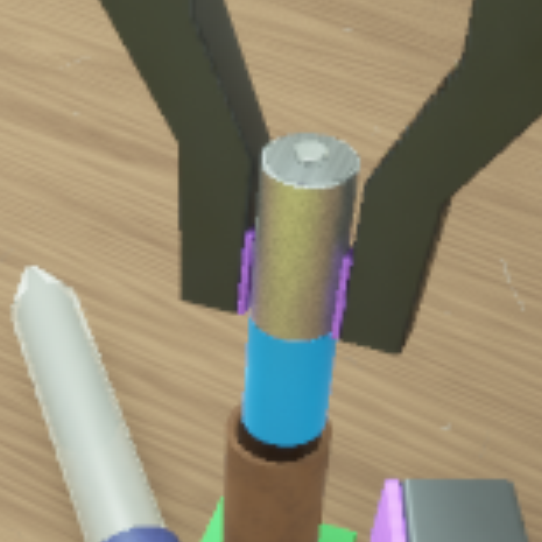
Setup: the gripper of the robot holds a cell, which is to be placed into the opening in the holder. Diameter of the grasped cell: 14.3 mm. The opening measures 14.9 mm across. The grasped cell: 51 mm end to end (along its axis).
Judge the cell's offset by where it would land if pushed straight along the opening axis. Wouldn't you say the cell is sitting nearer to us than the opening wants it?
Yes
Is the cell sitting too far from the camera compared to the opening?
No
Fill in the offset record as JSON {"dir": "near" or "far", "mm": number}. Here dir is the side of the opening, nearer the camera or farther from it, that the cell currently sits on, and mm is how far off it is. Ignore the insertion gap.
{"dir": "near", "mm": 2}
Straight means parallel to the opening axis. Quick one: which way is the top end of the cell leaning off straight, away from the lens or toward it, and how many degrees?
Away from the lens, 2°
